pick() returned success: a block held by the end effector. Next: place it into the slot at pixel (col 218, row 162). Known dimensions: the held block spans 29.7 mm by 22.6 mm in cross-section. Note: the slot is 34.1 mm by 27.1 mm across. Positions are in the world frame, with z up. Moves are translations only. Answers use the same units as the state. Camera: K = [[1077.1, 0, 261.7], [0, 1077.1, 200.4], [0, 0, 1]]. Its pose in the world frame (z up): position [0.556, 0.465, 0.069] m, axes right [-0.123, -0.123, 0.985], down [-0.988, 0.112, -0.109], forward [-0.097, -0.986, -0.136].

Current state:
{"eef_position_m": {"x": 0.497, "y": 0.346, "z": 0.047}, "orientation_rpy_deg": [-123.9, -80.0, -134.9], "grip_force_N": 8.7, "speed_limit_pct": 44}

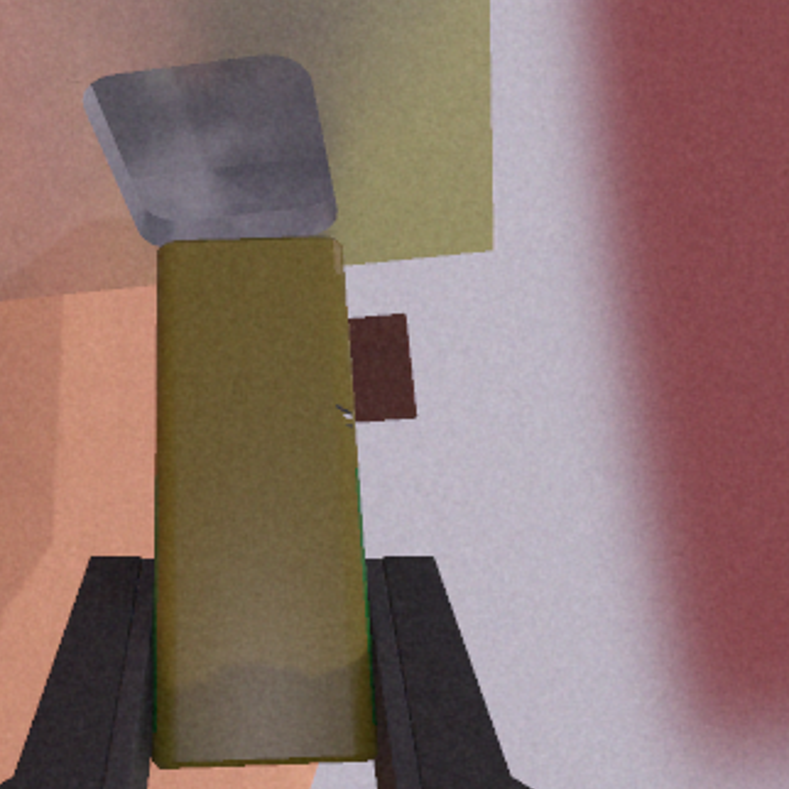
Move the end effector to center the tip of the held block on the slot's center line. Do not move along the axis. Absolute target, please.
{"x": 0.508, "y": 0.357, "z": 0.046}

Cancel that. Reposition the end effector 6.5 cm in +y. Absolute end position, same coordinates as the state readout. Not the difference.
{"x": 0.497, "y": 0.411, "z": 0.047}
